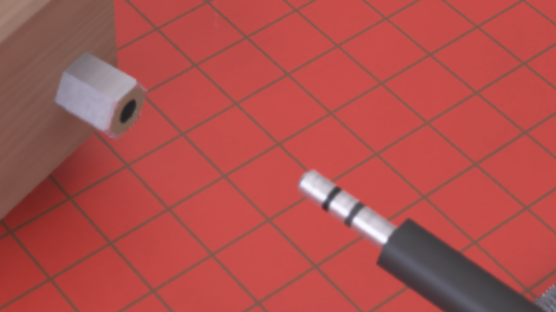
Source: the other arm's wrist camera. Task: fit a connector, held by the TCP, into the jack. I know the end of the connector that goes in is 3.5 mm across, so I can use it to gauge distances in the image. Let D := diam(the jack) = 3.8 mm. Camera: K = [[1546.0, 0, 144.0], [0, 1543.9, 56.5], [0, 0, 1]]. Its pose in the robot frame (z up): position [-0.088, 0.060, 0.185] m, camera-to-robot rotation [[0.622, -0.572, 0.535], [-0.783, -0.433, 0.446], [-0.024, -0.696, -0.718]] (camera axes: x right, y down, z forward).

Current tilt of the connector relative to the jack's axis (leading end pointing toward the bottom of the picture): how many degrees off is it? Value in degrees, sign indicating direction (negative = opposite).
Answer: -5
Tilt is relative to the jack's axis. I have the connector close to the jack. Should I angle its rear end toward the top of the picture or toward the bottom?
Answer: Top
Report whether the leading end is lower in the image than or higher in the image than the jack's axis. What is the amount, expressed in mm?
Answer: higher, 3.8 mm
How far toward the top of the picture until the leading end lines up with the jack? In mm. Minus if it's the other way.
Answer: -3.8
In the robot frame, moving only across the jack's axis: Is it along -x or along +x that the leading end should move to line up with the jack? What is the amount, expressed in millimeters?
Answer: +x, 1.2 mm
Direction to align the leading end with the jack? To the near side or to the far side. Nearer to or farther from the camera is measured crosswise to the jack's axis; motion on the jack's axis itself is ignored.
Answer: far side
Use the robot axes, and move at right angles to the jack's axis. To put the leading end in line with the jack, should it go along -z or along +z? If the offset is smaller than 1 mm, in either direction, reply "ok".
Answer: -z
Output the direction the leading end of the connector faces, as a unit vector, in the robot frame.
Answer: [0.03, 0.99, 0.12]
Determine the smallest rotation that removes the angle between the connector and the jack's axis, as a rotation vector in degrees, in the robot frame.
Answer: [-7, 0, 2]
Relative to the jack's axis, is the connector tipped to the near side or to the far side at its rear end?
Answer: far side
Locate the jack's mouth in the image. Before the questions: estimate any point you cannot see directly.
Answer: [127, 111]
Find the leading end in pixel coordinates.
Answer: [303, 178]
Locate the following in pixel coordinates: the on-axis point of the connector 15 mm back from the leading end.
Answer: [400, 246]
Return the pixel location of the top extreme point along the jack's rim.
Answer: [134, 99]
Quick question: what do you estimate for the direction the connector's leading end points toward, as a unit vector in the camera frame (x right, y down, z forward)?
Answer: [-0.76, -0.53, 0.37]
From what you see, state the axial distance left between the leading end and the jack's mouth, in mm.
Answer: 30.0 mm
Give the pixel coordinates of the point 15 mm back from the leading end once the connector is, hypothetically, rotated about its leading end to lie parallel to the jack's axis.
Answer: [404, 235]
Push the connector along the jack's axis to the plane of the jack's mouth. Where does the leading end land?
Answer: [120, 75]
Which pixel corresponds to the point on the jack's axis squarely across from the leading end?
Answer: [305, 213]
